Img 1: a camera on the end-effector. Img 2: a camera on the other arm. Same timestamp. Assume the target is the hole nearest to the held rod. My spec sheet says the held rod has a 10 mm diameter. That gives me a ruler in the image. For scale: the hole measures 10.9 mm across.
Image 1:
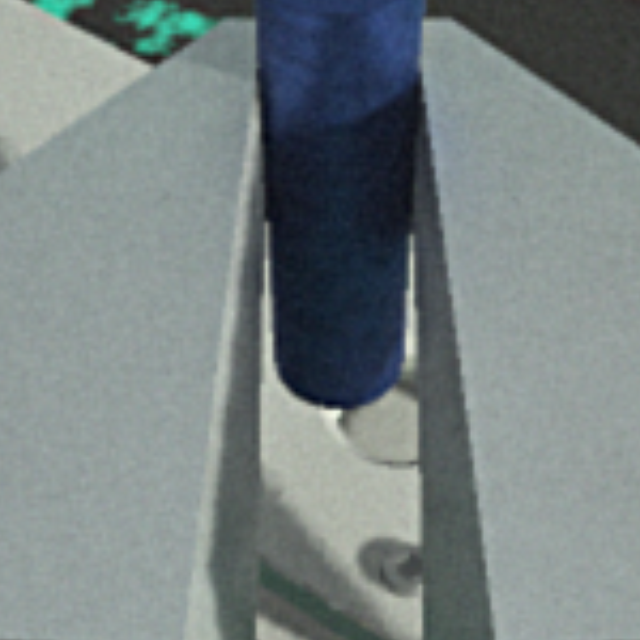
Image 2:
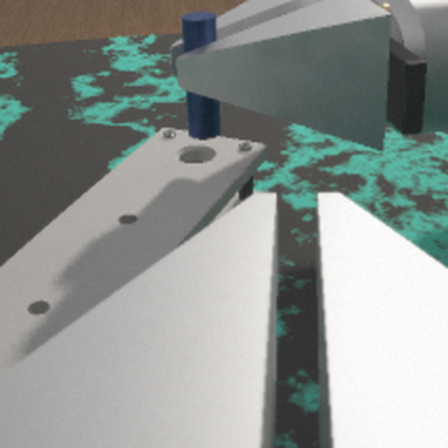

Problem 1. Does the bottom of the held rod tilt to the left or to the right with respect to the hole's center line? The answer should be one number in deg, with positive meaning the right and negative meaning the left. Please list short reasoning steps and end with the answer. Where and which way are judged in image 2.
Bottom at (204, 133)
30 mm back along its center line: (199, 39)
If it were straight, that would be at (202, 39)
The difference has a component of 2.5 px to the left
At about 3.45 px/mm, that's 2.5 / 3.45 = 0.7 mm
Its tail end leans asin(0.7 / 30) = 1° that way, so its bottom points to the right
=> 1
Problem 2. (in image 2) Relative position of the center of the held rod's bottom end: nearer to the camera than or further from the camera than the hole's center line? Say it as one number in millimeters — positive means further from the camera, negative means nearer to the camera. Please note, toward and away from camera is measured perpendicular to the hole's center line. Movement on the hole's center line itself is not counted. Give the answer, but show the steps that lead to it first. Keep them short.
Image 2: bottom at (204, 133), hole at (195, 154)
Image 1: bottom at (339, 357), hole at (400, 399)
Let g be the gap along the axis, d the offset away from image 2's camera, and s the offset to the right in image 2
s ≈ 3.1 mm
In image 2 it looks 6.3 mm out along the axis: 0.9 g + 0.44 d = 6.3
In image 1 it looks -4.8 mm across the axis (right is positive): 0.99 d - 0.12 s = -4.8
Solving: g = 9.2 mm, d = -4.5 mm
=> -4.5
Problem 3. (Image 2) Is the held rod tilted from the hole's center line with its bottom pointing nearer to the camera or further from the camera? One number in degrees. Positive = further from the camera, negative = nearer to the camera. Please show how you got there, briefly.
If it were straight, the held rod would be seen about 65° from end-on
It's seen about 66° from end-on
Its tail end leans 66 - 65 = 1° further from the camera, so its bottom points nearer to the camera
=> -1
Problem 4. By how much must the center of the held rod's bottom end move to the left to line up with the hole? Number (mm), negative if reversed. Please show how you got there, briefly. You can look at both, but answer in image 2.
Bottom at (204, 133), hole at (195, 154)
Gap along the axis ≈ 9.2 mm
Pushed straight in, it lands at (205, 160)
Its miss has a component of 9.8 px to the right
Scale that way ≈ 3.18 px/mm
Offset = 9.8 / 3.18 = 3.1 mm
=> 3.1
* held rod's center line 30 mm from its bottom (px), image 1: (339, 54)
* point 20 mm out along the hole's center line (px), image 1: (404, 240)
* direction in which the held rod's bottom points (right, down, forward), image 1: [-0.01, 0.74, 0.67]
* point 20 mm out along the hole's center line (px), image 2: (193, 95)
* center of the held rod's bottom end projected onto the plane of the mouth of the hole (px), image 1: (341, 423)
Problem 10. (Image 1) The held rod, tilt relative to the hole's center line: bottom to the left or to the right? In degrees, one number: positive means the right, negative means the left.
-1
